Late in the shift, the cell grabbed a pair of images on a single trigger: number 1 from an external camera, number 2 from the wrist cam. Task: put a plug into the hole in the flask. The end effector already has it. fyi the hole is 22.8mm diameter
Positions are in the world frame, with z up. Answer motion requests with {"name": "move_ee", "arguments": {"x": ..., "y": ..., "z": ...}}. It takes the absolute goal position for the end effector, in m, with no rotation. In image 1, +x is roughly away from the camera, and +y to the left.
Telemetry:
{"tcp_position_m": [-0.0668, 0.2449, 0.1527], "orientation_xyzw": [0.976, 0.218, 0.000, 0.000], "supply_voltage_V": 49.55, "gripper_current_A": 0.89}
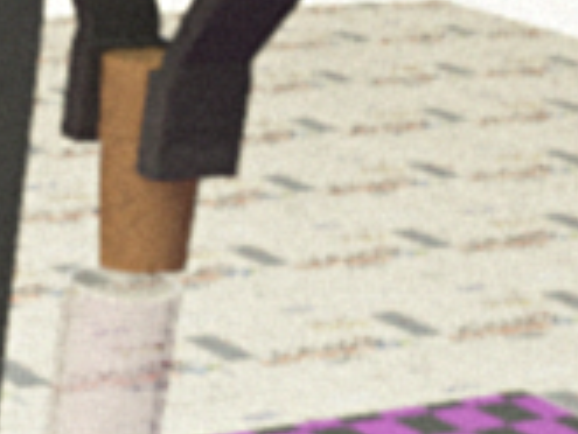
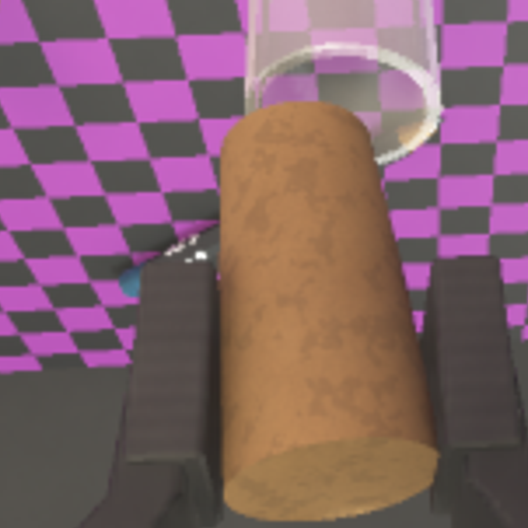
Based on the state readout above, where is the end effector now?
[-0.0668, 0.2449, 0.1527]
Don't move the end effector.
{"name": "move_ee", "arguments": {"x": -0.0668, "y": 0.2449, "z": 0.1527}}
